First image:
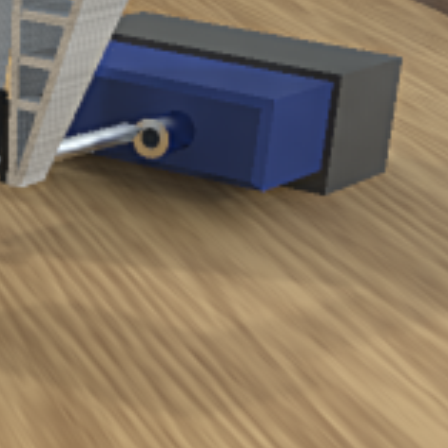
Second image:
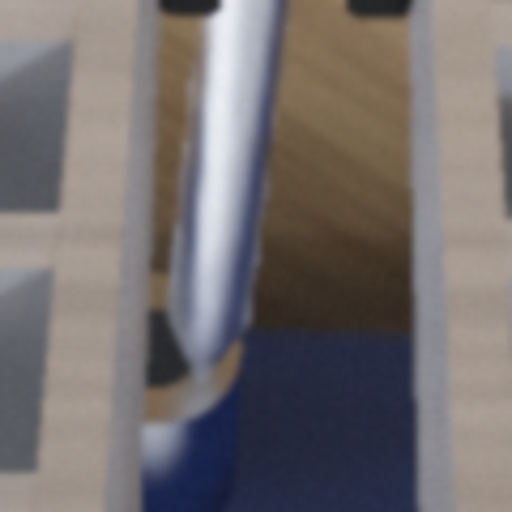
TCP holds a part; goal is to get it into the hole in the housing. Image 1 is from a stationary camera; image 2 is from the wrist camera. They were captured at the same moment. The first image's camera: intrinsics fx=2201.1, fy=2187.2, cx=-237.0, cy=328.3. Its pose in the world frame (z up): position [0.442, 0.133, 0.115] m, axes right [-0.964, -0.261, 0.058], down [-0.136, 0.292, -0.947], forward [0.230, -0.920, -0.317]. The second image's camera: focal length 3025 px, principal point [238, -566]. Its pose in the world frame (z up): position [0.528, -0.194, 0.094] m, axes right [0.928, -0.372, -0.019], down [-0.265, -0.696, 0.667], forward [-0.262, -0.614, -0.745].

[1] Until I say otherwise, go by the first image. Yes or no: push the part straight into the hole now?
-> No. Swing the part's back end 2.6° towards the camera, pivoting on its tip. Move the part 2.4 mm down in the image and 1.3 mm towards the camera. Then guide it straight in.

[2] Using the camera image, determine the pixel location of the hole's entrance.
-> [150, 138]

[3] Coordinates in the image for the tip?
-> [141, 128]

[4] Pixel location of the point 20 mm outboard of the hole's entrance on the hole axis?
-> [101, 153]

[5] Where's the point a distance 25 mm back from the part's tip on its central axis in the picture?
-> [73, 146]

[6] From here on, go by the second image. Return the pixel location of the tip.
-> [200, 377]

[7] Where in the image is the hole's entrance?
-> [155, 347]

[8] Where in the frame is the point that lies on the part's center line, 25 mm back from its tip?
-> [239, 59]

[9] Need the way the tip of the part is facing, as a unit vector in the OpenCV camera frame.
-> [-0.07, 0.74, 0.66]

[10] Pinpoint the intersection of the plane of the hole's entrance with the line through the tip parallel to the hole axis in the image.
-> [200, 379]

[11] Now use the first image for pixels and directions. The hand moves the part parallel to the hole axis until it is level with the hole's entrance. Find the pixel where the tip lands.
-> [141, 128]
